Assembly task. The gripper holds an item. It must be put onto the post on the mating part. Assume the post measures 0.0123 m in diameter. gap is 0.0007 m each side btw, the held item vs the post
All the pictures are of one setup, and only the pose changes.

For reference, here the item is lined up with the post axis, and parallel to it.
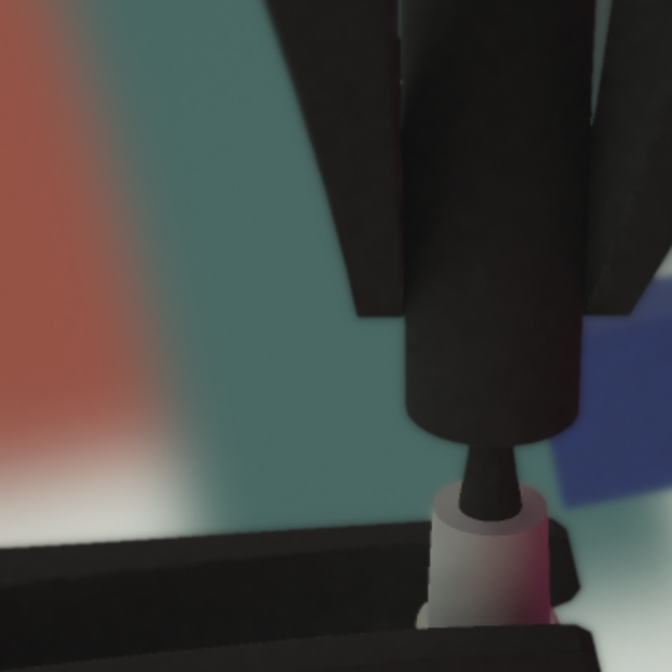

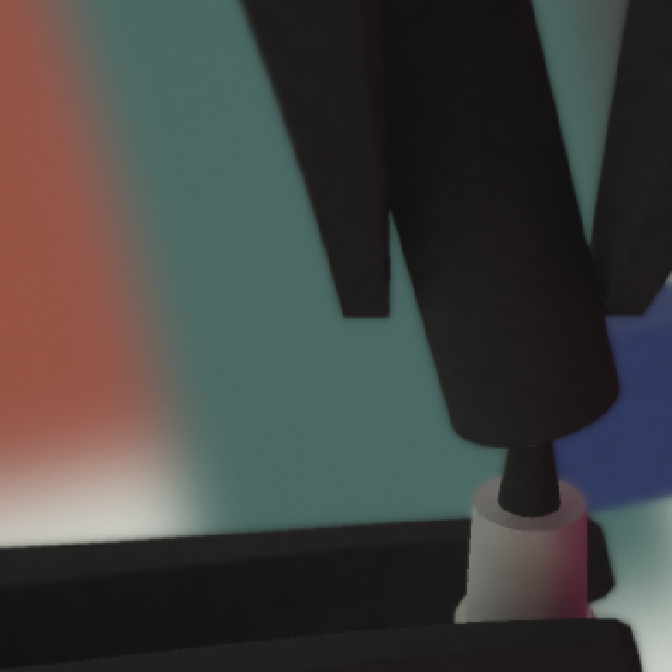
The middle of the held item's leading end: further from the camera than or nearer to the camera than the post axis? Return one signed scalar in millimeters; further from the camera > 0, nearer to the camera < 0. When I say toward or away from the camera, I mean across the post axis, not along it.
-2

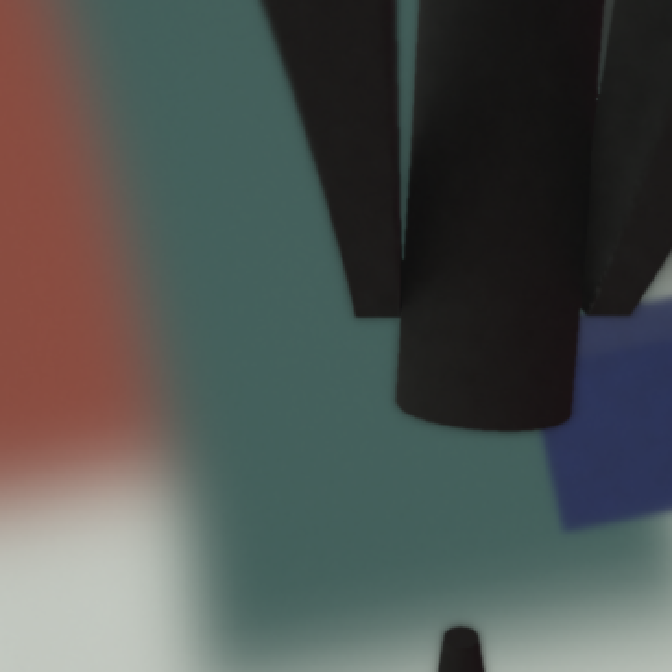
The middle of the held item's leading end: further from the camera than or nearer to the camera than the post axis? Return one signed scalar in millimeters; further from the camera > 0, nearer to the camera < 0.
0

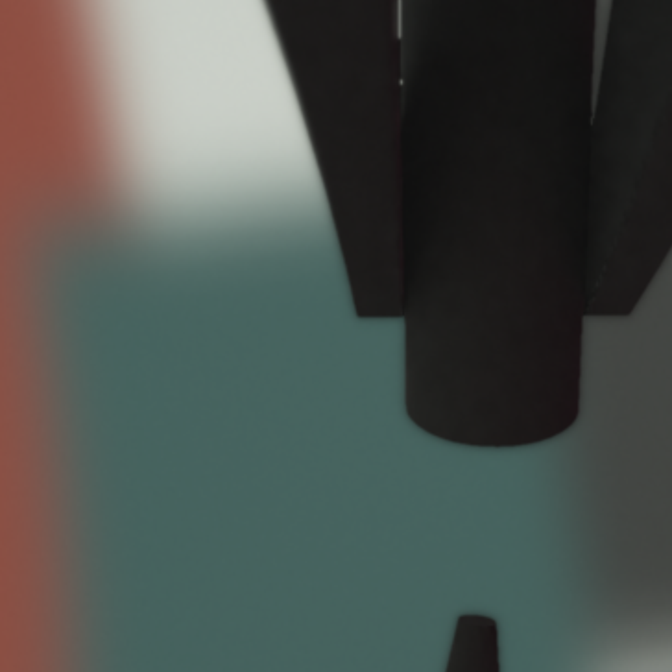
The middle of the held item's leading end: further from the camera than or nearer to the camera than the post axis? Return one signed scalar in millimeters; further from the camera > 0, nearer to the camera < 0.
3

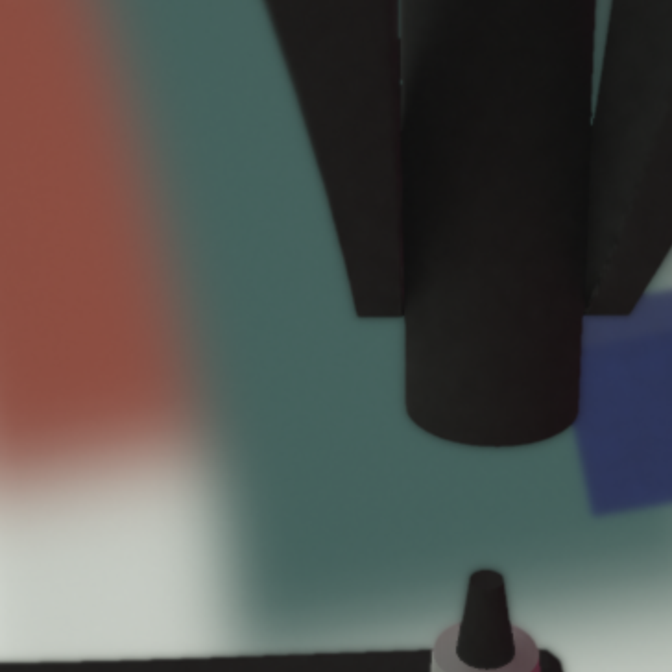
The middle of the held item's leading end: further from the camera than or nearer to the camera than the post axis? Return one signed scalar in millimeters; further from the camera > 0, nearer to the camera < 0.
-3

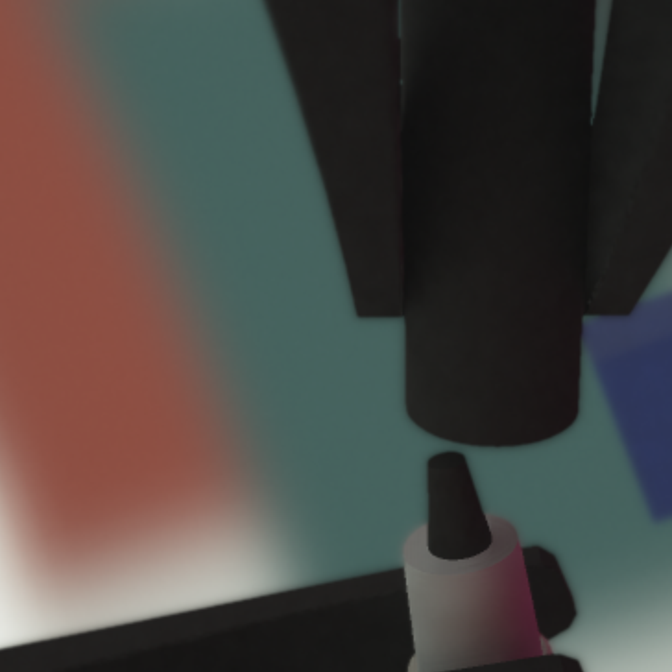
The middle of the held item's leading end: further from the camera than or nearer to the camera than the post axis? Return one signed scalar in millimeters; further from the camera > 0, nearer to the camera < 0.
3

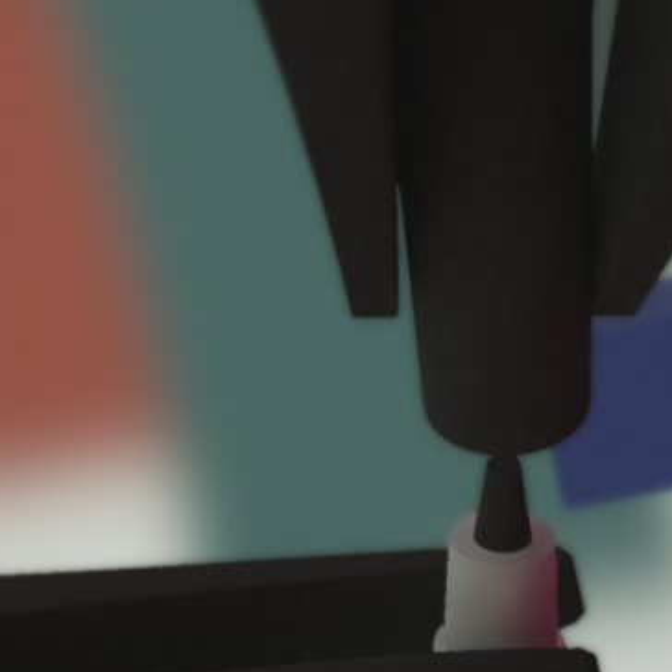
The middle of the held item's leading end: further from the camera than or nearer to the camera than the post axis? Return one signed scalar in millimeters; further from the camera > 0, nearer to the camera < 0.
-4
